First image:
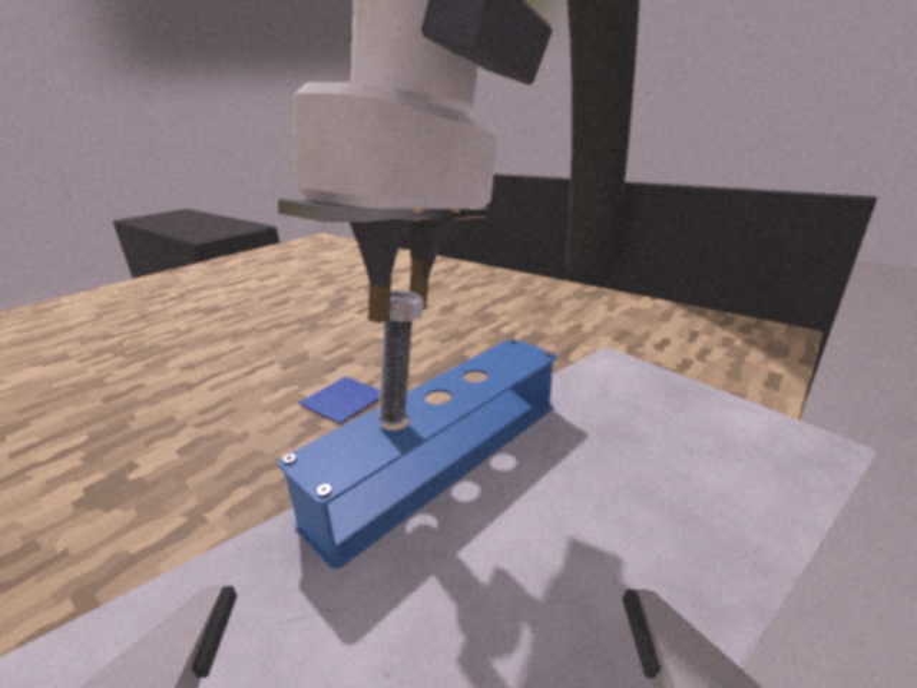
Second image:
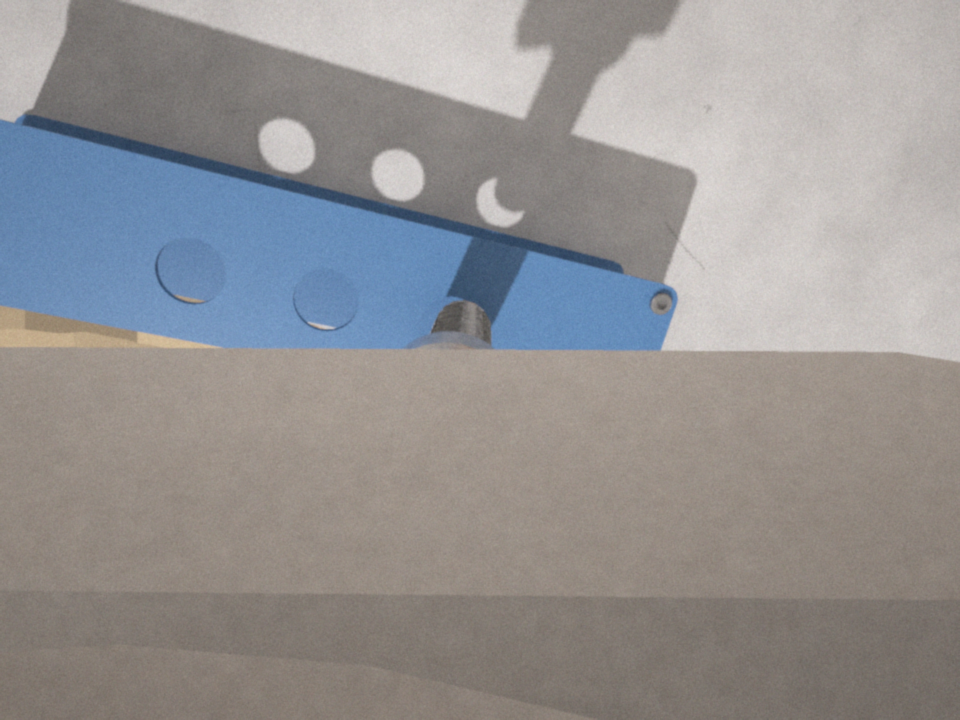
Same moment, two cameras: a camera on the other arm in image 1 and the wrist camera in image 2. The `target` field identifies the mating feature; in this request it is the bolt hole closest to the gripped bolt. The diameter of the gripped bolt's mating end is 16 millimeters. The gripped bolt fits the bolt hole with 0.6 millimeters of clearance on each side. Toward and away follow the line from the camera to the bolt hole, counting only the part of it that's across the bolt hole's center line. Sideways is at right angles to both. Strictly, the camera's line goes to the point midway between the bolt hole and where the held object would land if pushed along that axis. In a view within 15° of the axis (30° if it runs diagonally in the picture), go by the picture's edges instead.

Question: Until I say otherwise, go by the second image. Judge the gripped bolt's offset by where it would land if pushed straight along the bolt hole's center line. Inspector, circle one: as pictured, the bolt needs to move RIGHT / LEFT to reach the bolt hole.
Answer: Left

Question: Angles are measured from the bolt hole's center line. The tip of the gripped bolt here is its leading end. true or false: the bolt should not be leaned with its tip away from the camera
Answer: true

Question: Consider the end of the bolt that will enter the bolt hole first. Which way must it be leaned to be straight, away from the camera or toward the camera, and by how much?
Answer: Toward the camera, 7.0°

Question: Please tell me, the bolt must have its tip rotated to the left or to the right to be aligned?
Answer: To the left.

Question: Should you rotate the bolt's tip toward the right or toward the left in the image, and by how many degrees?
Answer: Toward the left, 7.7°
